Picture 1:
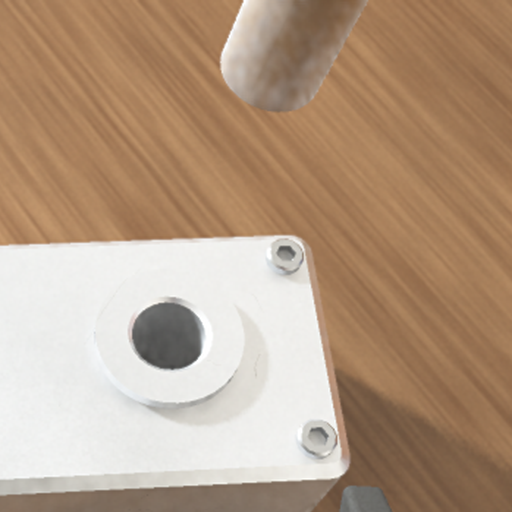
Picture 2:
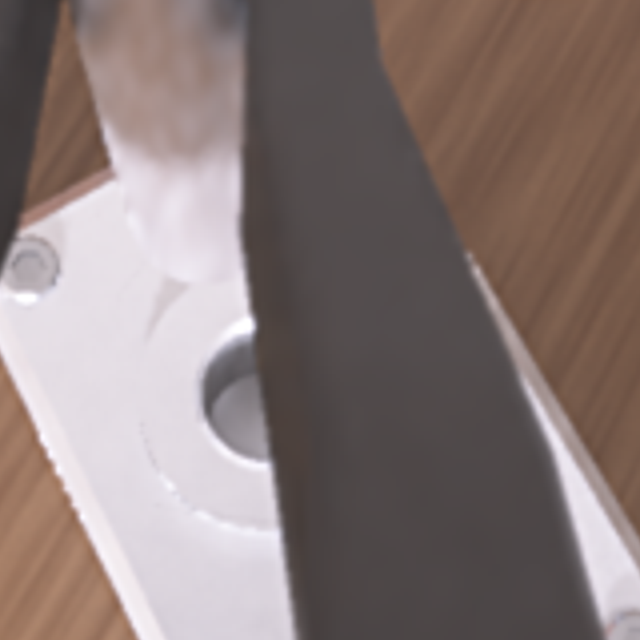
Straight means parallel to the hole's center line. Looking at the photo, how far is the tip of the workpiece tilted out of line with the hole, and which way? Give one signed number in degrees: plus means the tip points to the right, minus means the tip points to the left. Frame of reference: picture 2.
3°

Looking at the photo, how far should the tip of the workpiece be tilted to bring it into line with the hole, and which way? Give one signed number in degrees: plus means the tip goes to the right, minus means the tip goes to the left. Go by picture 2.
-3°

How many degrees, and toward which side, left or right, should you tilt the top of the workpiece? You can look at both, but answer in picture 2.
3 degrees, right

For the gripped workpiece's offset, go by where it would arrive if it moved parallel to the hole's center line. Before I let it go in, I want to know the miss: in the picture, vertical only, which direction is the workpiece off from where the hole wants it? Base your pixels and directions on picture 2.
Up

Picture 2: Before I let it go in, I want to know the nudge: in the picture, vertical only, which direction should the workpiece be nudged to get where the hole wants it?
Down

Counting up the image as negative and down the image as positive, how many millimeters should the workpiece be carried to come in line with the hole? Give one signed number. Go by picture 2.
+1.7 mm

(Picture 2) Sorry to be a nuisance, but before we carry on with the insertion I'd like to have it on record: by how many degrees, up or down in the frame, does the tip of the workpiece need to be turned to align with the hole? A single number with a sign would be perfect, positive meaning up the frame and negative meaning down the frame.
+5°

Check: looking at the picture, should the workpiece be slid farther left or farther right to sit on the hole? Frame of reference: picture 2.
Farther right

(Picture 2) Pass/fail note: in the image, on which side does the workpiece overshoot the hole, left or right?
Left

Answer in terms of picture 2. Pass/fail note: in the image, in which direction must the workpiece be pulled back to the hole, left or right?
Right
